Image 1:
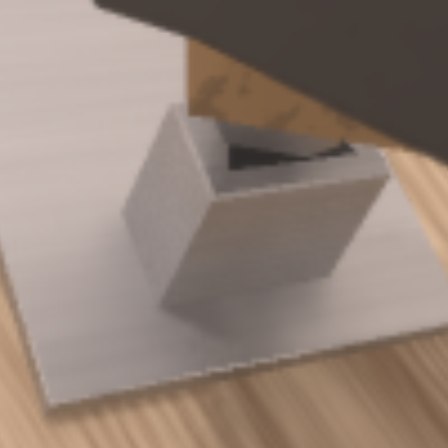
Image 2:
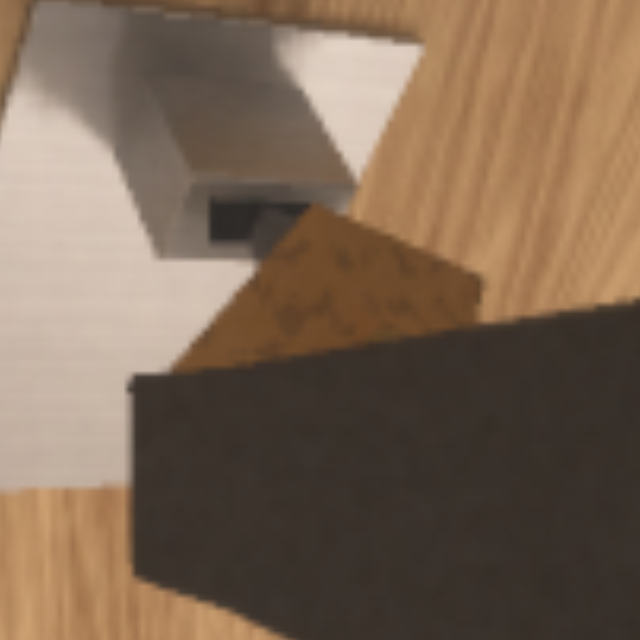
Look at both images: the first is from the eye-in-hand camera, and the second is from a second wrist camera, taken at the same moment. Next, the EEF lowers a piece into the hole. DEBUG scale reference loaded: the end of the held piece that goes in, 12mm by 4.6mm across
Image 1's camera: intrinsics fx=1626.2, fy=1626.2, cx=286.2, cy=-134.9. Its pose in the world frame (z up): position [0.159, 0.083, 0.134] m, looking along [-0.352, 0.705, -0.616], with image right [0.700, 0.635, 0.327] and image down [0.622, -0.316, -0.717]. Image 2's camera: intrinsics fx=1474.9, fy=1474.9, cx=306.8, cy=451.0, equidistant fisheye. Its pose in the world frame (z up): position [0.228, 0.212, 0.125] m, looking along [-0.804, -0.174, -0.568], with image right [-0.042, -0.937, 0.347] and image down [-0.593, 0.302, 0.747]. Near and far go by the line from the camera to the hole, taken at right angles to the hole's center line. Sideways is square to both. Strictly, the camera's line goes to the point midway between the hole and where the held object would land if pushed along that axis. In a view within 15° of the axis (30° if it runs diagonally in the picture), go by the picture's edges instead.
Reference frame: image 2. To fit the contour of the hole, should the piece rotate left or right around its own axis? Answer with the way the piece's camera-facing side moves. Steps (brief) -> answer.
Across its tip, its midline runs from (272, 237) to (290, 216)
Matched to the hole, that would run from (276, 237) to (286, 215)
So it's rolled about 19° right
So: Left
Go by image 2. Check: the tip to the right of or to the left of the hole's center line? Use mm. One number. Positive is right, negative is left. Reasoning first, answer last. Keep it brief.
Tip at (281, 226), hole at (260, 223)
Gap along the axis ≈ 0.6 mm
Pushed straight in, it lands at (279, 223)
Its miss has a component of 17.8 px right
Scale that way ≈ 9.68 px/mm
Offset = 17.8 / 9.68 = 1.8 mm
So: 1.8
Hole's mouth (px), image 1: (283, 136)
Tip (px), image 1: (265, 137)
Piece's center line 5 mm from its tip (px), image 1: (282, 104)
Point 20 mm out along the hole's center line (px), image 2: (329, 361)
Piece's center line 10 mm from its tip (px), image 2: (315, 292)
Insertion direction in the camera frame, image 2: [-0.35, -0.75, 0.57]
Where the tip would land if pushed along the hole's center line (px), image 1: (263, 141)
